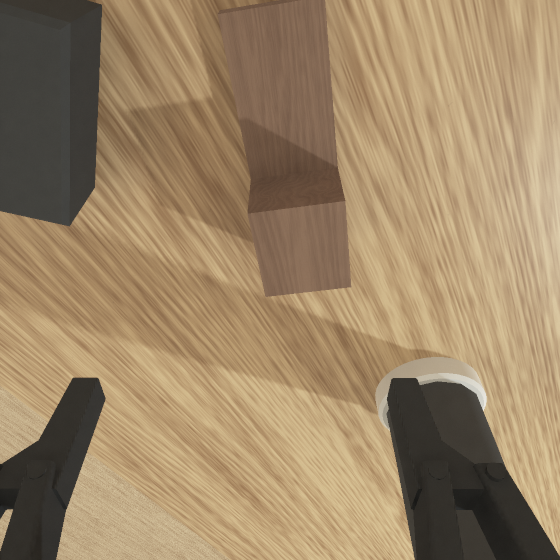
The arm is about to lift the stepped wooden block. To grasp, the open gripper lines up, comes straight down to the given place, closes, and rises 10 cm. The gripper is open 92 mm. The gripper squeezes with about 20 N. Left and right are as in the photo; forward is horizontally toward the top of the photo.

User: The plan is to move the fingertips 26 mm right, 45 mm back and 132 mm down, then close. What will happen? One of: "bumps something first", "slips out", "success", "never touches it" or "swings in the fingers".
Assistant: success

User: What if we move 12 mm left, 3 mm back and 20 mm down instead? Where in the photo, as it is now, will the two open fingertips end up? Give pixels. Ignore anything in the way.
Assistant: [87, 348] and [344, 349]

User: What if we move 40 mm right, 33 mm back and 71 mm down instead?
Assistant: [245, 315] and [435, 316]
